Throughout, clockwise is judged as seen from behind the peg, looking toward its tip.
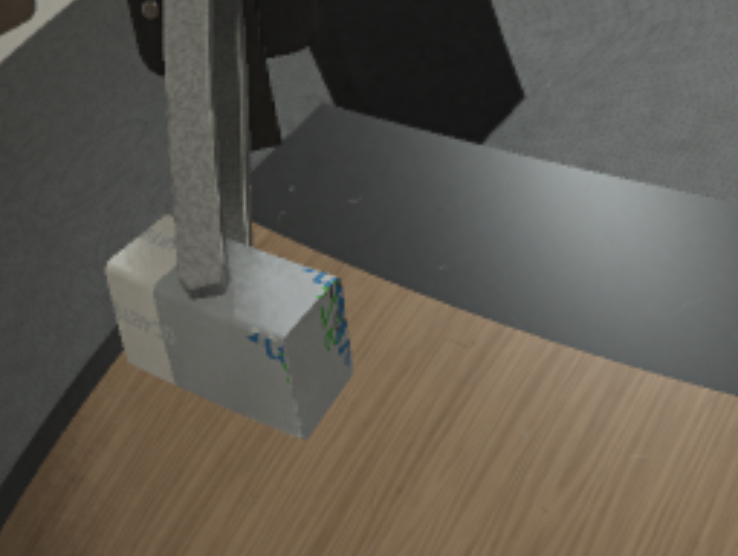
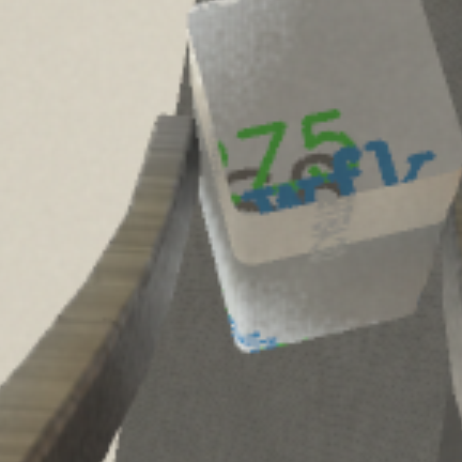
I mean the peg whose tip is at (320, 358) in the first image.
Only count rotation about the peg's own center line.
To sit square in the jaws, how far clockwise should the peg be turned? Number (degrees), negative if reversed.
18
